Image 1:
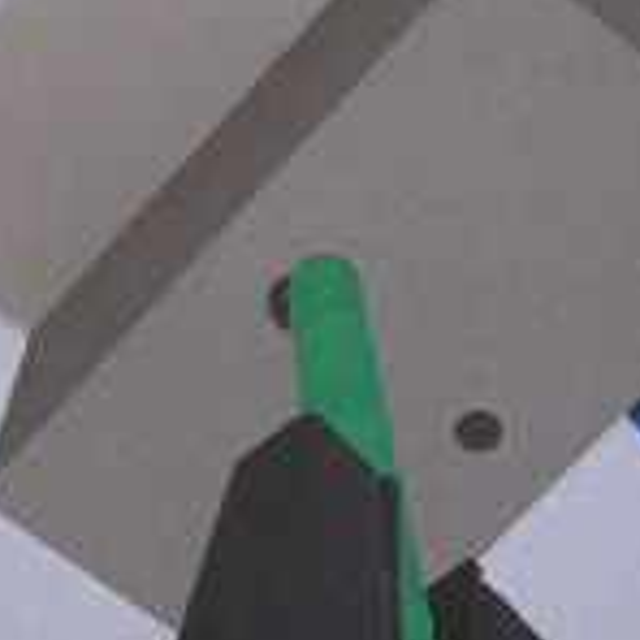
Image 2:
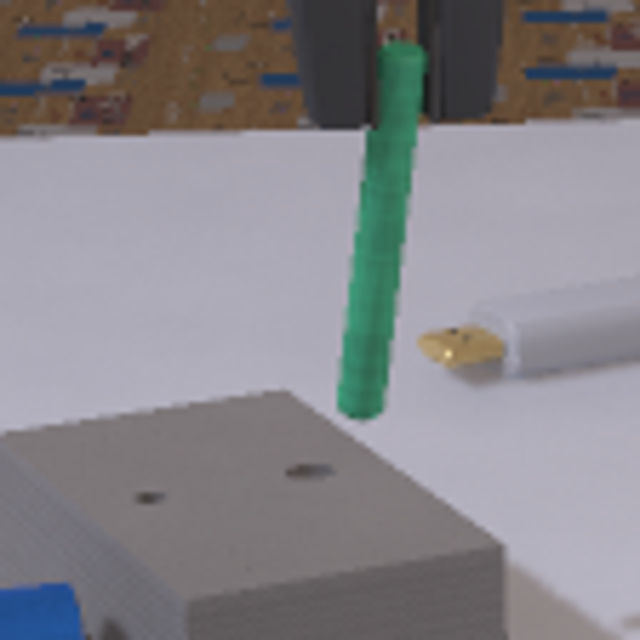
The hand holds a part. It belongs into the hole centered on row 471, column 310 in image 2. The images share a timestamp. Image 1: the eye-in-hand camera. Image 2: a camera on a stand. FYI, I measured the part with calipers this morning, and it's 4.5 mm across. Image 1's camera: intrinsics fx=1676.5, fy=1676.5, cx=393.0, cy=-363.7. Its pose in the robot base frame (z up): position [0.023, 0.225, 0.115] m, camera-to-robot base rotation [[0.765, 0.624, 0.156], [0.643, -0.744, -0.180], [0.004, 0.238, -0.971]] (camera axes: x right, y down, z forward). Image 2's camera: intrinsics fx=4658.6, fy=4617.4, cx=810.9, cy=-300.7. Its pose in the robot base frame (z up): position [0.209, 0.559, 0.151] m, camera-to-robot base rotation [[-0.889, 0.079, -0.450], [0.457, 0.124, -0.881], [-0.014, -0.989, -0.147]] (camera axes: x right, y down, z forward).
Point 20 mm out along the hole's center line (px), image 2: [304, 262]
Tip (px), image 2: [359, 411]
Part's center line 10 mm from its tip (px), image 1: [335, 361]

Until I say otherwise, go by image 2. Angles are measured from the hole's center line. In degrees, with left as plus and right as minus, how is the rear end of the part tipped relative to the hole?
-7°

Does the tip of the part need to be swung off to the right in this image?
Yes.
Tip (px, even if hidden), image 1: [323, 284]
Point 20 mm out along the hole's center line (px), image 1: [283, 533]

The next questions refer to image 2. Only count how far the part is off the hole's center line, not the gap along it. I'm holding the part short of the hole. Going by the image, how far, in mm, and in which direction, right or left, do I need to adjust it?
4.6 mm, left

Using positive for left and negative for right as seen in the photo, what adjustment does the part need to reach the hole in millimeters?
+4.6 mm
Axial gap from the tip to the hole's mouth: 6.9 mm

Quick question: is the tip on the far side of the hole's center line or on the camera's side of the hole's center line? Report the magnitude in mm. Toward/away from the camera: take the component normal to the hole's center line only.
4.6 mm to the camera's side

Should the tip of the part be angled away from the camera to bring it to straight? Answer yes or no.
no
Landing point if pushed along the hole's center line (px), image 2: [361, 484]
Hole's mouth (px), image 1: [301, 303]
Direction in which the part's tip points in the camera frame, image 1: [-0.11, -0.04, 0.99]
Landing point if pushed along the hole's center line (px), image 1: [327, 219]

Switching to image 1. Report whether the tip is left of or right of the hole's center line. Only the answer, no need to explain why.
Right

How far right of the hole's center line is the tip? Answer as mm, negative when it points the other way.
1.3
